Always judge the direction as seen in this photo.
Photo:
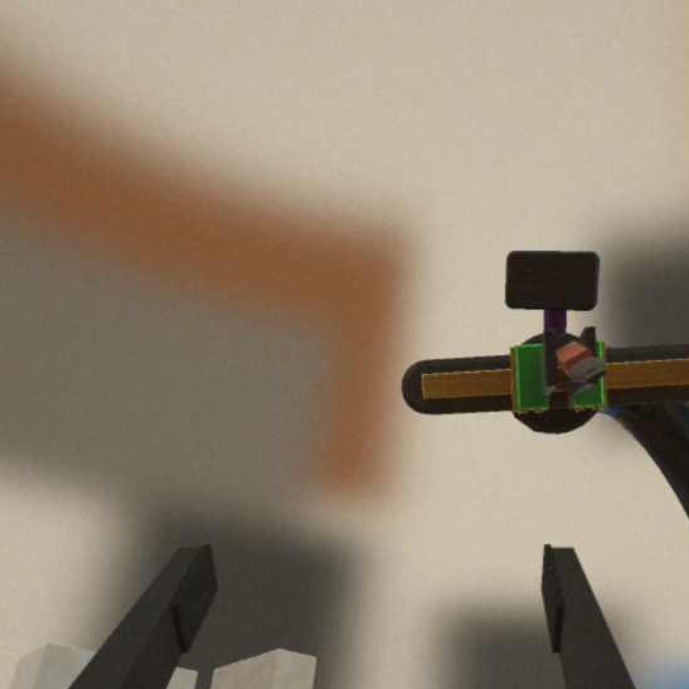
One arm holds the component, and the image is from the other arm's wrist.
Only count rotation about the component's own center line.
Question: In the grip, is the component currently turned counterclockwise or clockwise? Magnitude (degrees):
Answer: counterclockwise, 26°
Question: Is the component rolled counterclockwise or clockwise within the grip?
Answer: counterclockwise
